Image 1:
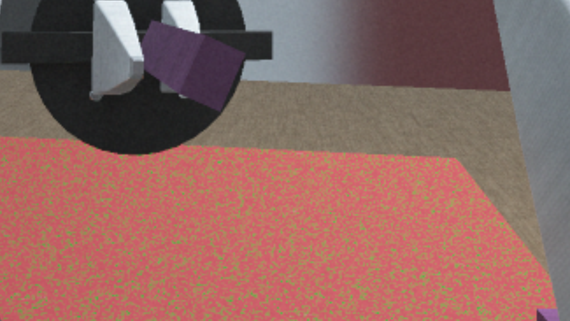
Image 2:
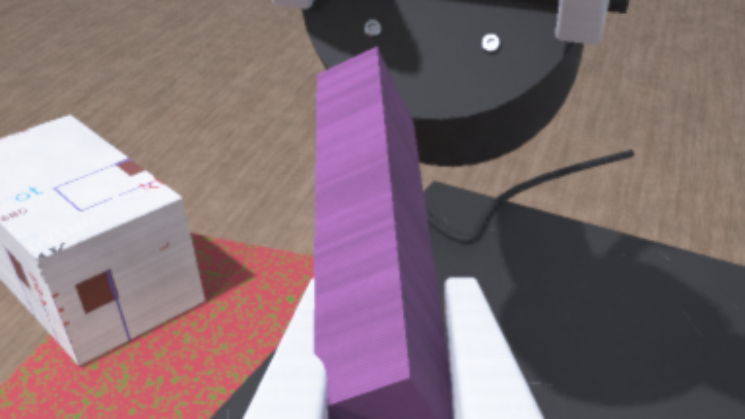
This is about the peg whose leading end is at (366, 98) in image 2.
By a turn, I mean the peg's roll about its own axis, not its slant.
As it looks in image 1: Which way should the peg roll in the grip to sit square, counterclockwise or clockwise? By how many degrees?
Counterclockwise, 24 degrees

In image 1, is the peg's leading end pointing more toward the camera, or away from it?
Toward

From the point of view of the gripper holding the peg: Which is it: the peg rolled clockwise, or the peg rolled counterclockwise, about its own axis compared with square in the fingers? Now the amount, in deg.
Counterclockwise, 24 degrees

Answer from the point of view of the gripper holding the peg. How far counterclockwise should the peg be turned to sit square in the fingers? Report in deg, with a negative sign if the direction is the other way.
-24

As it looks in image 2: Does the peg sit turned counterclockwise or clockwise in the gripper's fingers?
Counterclockwise
